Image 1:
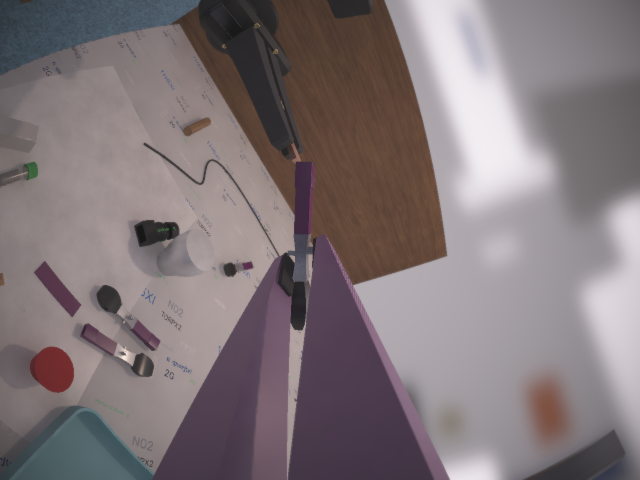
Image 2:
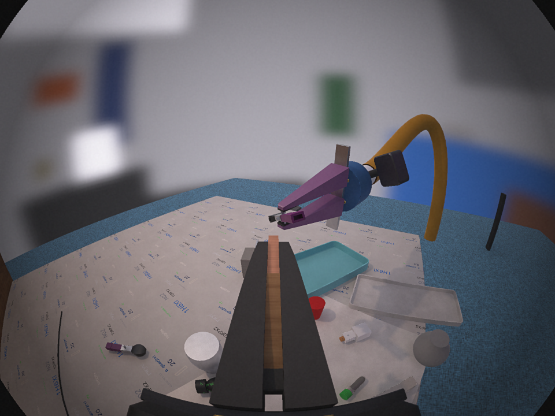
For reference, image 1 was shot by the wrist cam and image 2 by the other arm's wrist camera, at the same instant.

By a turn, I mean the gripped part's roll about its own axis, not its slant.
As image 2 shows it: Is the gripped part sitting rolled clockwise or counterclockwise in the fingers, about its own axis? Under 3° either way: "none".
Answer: Counterclockwise
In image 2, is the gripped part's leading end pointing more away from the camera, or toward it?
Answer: Toward
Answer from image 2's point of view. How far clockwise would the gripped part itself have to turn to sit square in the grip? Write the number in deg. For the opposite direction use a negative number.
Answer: 8.7
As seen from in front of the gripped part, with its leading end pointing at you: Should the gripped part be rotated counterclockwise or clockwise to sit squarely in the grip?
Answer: Clockwise
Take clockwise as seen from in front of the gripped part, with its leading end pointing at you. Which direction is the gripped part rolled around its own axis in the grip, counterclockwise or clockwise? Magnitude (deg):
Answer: 8.7° counterclockwise
